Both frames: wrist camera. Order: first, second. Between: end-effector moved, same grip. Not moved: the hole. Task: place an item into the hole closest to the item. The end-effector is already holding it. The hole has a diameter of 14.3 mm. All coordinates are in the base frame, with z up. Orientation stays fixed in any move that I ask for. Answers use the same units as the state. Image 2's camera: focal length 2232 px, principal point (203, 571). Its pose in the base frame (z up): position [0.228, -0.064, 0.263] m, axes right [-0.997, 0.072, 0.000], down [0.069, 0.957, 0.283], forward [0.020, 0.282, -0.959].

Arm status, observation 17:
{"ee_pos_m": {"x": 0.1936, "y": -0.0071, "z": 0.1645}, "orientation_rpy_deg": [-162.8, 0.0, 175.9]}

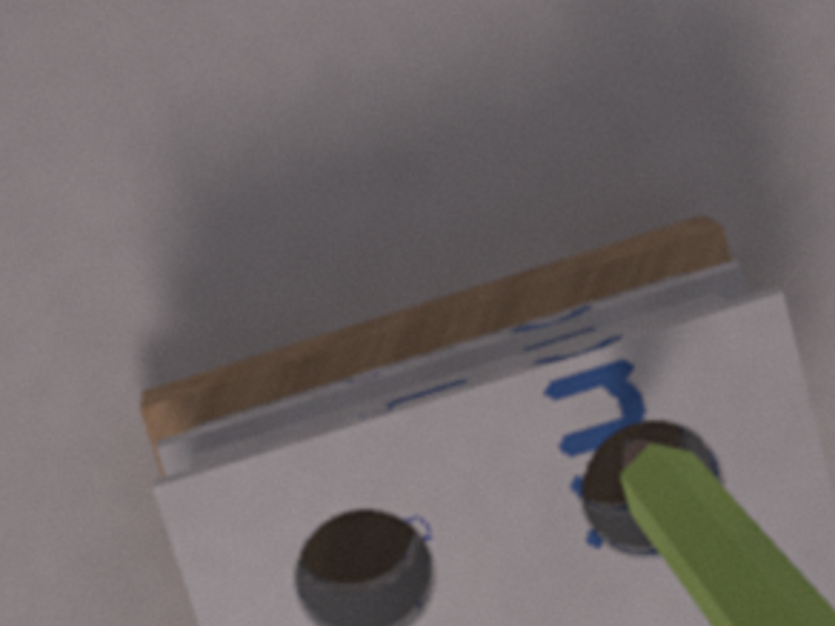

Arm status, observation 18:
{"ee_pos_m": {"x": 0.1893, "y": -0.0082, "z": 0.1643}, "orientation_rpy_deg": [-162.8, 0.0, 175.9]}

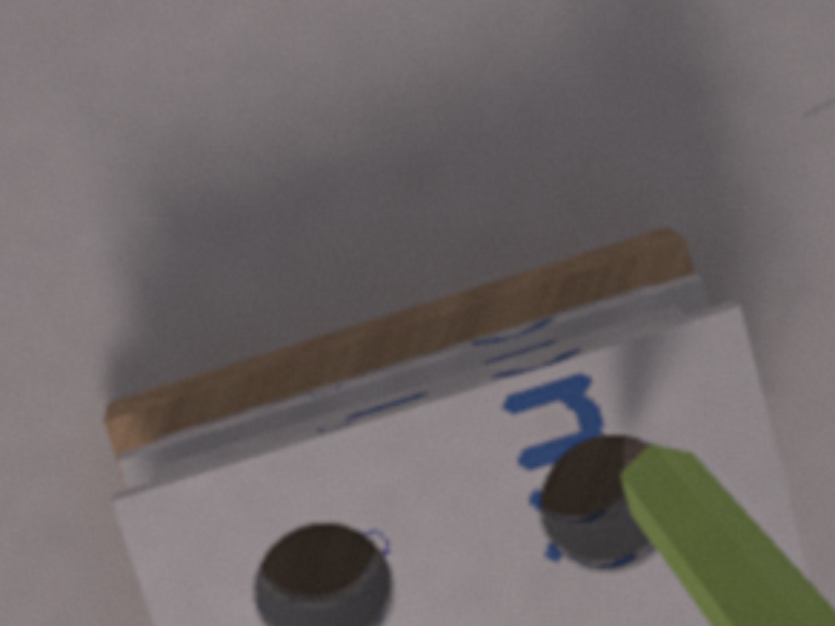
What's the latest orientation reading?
[-162.8, 0.0, 175.9]
